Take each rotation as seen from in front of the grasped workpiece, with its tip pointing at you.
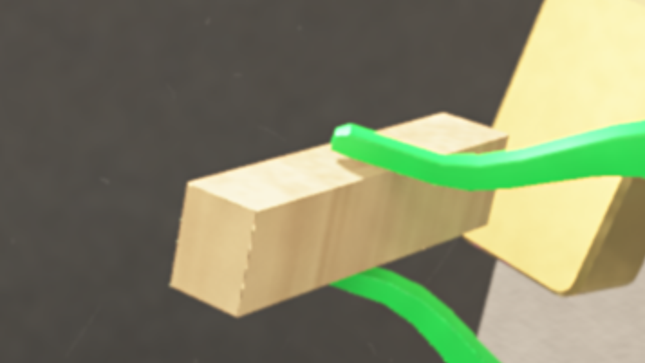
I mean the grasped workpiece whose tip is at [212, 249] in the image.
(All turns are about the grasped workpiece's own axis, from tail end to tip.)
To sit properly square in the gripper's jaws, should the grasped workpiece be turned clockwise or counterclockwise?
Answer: clockwise
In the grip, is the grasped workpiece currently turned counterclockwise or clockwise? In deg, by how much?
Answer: counterclockwise, 10°
